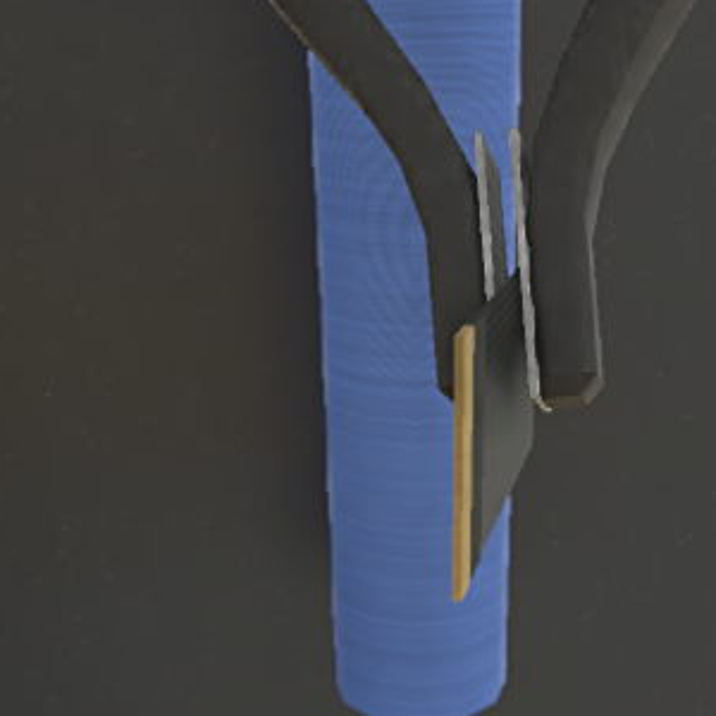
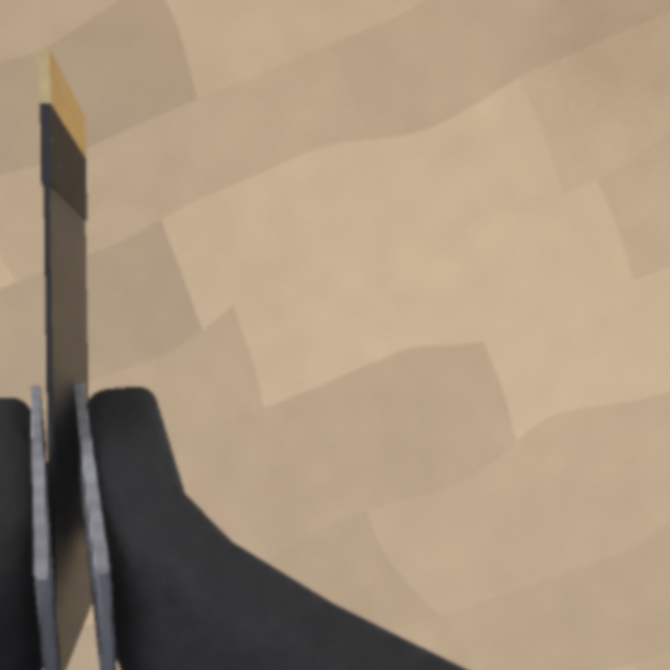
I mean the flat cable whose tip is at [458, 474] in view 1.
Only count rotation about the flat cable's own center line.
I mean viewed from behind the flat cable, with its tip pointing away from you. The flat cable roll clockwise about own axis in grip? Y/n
No
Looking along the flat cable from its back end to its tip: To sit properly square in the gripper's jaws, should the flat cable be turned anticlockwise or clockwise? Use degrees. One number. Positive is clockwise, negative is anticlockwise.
8
